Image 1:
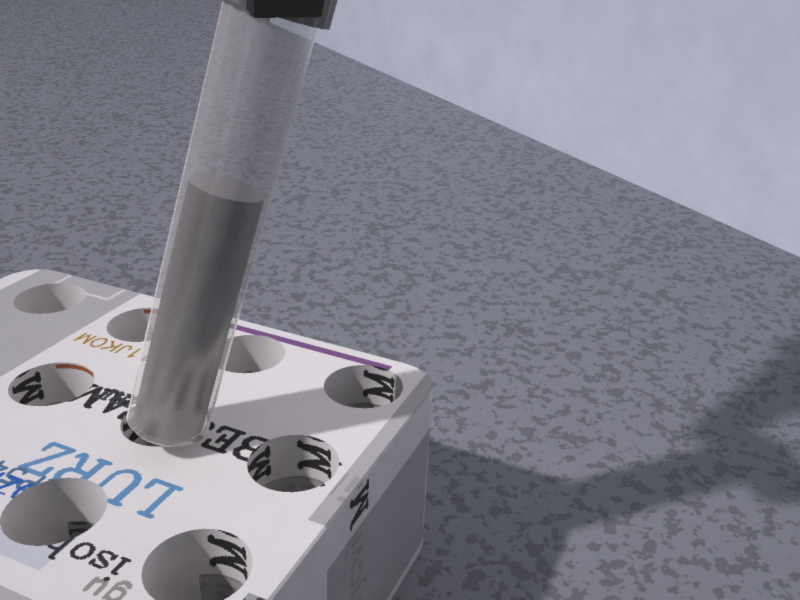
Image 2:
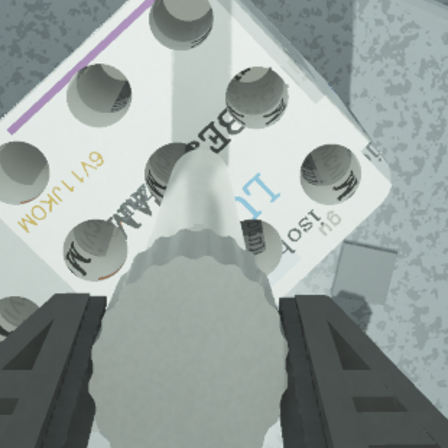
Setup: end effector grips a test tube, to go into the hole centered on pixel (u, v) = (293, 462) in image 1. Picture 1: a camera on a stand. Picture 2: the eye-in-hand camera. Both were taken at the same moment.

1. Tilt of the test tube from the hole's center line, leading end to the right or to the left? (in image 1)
left
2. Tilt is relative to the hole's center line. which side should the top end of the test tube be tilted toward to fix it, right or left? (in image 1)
left
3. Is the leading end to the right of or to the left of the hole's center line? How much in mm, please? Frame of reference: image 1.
29.2 mm left
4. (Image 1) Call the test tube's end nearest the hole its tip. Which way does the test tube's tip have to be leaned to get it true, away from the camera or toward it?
Away
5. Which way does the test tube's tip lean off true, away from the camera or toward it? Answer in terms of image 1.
Toward
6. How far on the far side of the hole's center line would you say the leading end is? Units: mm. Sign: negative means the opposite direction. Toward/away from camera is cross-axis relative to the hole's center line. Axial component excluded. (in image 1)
14.5
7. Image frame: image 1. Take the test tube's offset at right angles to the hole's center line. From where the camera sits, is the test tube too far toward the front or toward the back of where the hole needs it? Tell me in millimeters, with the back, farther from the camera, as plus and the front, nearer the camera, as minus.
+14.5 mm
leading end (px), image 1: (167, 426)
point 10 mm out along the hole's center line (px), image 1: (292, 427)
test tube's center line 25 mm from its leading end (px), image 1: (189, 336)
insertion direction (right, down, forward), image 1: [-0.04, 0.89, 0.45]
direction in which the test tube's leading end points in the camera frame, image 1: [-0.31, 0.89, 0.34]
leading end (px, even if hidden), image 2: (200, 180)
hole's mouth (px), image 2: (257, 97)
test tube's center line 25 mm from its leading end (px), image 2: (199, 197)
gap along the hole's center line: 3.8 mm
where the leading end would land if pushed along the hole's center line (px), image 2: (200, 174)
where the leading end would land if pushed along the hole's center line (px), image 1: (168, 438)
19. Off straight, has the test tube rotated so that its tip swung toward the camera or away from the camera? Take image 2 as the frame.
Away from the camera
